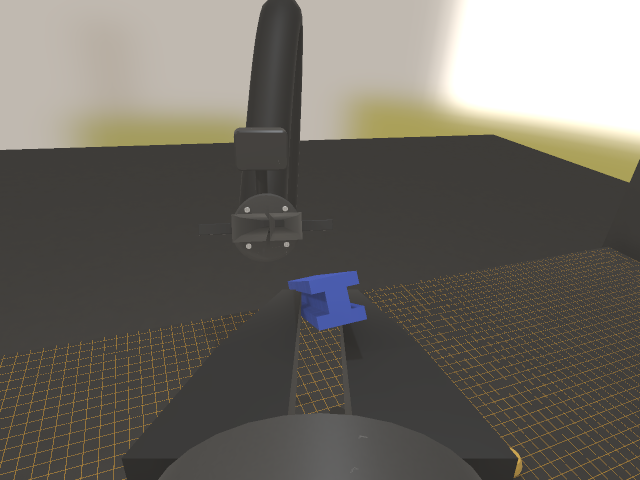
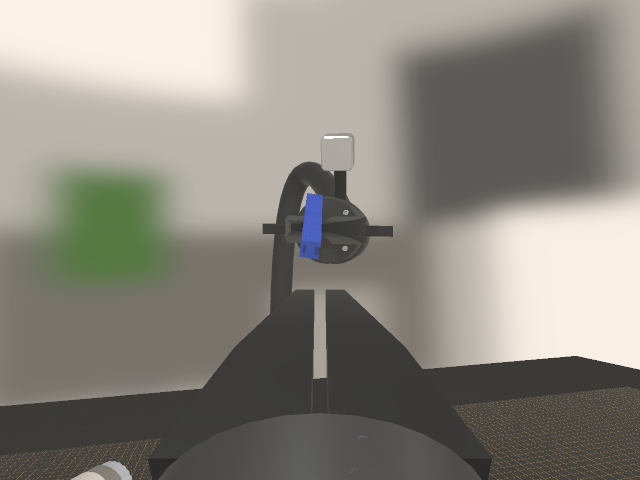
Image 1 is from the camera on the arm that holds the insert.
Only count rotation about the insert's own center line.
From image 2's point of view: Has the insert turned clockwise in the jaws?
yes
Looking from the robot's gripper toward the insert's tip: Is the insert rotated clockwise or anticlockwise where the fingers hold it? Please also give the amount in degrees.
12° anticlockwise
